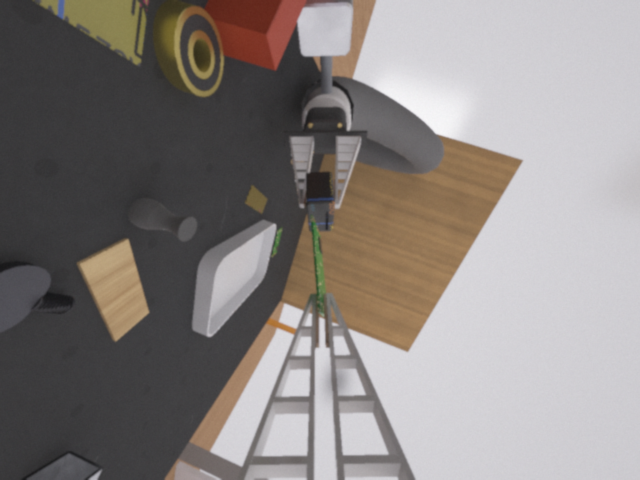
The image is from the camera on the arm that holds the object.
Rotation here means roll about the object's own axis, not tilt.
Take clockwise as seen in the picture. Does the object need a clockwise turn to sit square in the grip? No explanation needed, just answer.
Yes

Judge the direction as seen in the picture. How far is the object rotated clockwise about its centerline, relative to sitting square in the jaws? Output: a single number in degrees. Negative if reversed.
-11
